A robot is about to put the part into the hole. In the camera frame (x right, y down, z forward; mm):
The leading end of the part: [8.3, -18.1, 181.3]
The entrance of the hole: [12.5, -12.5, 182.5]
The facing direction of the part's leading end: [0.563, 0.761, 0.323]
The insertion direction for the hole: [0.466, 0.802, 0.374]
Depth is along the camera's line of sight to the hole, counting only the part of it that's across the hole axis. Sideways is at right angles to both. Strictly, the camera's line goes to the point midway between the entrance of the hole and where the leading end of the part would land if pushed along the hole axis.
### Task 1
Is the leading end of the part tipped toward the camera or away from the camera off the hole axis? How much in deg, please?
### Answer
2° toward

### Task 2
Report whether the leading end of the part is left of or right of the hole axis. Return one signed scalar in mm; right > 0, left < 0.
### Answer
-1.0

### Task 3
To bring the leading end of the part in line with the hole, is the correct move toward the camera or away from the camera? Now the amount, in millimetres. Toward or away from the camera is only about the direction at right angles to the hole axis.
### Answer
1.4 mm toward

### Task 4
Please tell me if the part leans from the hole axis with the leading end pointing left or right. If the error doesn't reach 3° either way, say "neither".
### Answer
right
